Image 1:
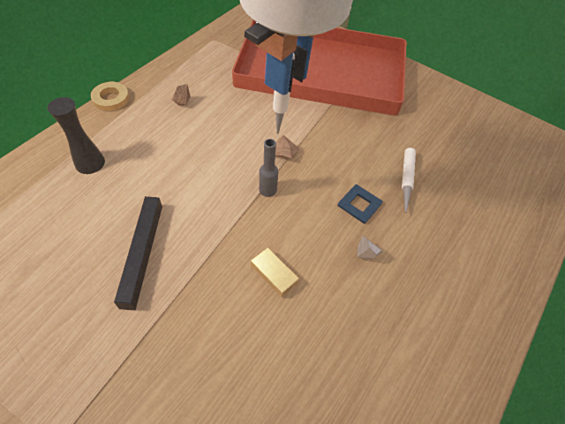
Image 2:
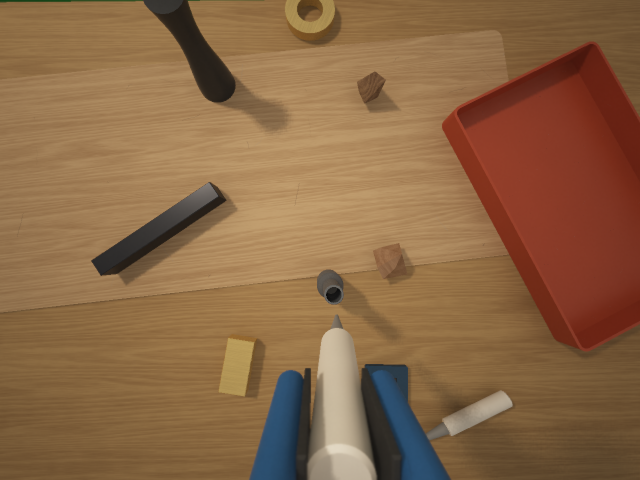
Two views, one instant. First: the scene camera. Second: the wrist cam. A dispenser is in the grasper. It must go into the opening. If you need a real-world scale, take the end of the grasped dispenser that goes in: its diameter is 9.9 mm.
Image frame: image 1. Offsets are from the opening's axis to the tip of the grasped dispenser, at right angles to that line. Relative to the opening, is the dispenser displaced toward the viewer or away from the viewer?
Toward the viewer

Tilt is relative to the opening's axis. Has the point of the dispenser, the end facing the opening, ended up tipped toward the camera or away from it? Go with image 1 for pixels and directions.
Away from it

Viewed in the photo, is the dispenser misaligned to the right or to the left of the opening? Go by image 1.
Right

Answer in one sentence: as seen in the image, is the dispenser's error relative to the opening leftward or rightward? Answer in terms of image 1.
Its error is rightward.
